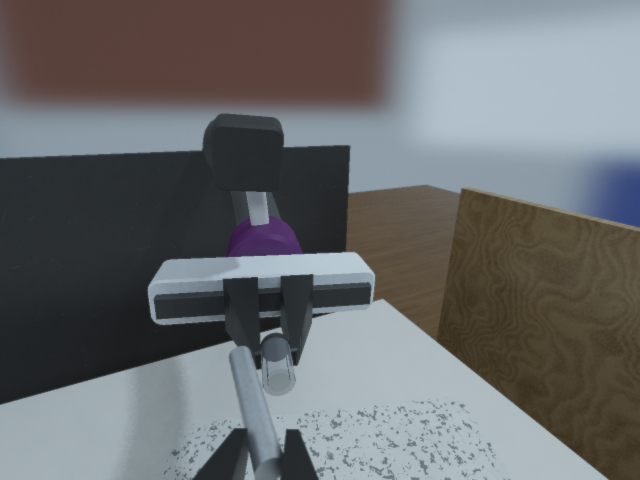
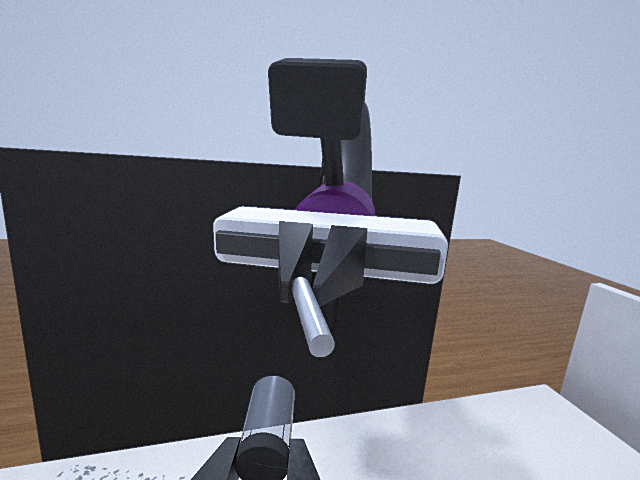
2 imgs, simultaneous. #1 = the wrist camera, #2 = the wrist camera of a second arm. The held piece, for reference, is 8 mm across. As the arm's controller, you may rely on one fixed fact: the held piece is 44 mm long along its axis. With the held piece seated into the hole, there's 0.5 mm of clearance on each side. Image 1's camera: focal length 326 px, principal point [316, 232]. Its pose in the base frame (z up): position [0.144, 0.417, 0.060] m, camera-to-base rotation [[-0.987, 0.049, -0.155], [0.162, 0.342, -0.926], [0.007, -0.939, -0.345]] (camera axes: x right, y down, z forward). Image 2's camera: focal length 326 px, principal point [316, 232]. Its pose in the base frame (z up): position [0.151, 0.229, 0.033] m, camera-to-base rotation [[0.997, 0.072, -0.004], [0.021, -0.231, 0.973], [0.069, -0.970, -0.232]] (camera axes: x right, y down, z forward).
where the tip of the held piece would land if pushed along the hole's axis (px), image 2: [322, 350]
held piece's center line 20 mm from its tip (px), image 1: [250, 396]
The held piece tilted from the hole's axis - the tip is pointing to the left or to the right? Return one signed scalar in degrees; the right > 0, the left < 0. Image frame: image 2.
+11
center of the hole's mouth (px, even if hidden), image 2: [273, 393]
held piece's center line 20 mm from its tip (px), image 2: [310, 313]
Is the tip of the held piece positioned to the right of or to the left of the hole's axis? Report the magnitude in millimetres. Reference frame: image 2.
right, 13.8 mm
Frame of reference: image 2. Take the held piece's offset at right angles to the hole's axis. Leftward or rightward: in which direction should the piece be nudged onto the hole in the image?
Leftward
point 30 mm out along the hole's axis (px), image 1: [287, 453]
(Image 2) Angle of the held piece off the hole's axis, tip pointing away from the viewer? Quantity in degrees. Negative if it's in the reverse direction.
-1
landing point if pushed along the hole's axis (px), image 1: [239, 351]
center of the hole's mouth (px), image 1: [279, 382]
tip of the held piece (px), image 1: [239, 355]
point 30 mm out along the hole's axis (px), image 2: [282, 337]
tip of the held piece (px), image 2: [322, 345]
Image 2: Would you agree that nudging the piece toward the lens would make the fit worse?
Yes
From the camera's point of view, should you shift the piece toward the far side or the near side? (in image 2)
The far side
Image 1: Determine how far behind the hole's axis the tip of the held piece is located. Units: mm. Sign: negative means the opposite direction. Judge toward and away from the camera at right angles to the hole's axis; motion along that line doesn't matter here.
-16.3
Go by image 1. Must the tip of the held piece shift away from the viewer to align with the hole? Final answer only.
yes
